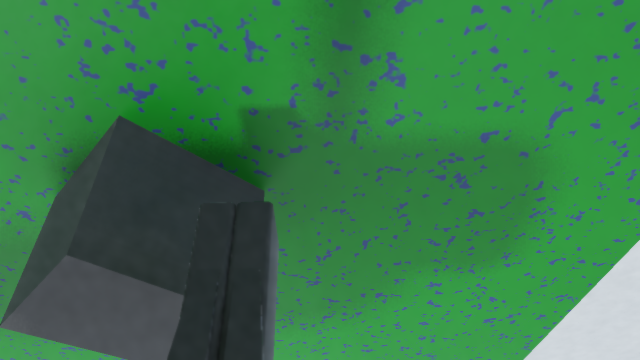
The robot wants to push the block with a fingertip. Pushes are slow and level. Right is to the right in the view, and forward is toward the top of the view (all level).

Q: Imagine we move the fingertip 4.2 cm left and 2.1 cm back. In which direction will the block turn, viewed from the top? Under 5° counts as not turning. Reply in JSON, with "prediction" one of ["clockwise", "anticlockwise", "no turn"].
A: {"prediction": "anticlockwise"}

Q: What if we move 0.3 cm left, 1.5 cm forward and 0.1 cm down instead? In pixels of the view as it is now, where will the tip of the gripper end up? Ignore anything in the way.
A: [217, 181]

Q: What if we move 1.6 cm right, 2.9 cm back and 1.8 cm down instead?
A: [312, 231]

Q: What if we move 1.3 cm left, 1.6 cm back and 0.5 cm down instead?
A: [203, 246]
